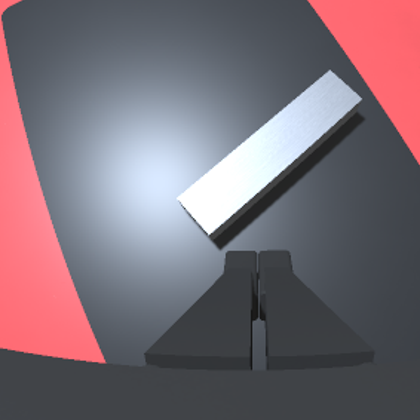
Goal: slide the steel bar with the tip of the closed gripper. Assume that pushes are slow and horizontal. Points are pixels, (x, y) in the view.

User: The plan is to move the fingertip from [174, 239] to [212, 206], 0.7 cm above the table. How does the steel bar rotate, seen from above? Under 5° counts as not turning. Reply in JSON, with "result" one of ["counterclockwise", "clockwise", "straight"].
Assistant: {"result": "straight"}
